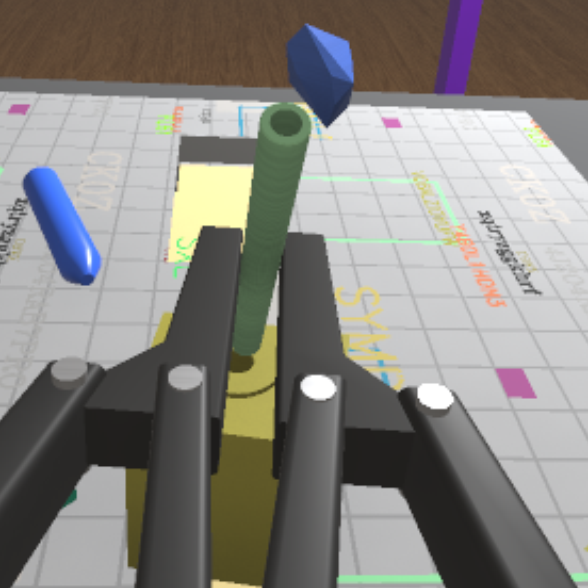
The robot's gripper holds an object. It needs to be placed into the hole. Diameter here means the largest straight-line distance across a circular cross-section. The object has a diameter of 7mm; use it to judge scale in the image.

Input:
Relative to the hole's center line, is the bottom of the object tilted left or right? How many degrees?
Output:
Left, 2 degrees

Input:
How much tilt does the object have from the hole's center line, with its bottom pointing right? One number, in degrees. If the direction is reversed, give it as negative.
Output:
-2

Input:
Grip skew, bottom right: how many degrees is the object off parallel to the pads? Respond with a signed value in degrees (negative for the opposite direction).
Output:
-3

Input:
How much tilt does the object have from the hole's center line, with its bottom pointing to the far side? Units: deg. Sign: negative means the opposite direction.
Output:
31

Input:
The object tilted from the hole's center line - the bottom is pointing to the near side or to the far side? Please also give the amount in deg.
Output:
Far side, 31 degrees

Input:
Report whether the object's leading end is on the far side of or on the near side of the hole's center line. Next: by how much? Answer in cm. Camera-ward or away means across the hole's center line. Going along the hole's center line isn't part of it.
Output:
Far side, 0.1 cm

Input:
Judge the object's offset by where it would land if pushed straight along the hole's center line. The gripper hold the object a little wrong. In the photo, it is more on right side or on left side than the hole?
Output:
Right side

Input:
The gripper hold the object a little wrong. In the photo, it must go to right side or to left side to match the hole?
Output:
Left side
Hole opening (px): [237, 361]
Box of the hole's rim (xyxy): [221, 350, 253, 372]
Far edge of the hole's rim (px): [237, 350]
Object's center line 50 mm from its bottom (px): [263, 244]
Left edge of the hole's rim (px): [221, 360]
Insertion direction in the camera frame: [-0.06, 0.89, 0.46]
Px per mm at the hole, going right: 4.4
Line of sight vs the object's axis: 19 degrees
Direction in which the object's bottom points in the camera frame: [-0.08, 0.53, 0.85]
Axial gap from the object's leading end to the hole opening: 0.6 cm
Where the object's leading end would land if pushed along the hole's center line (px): [244, 359]
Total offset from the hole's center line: 0.2 cm
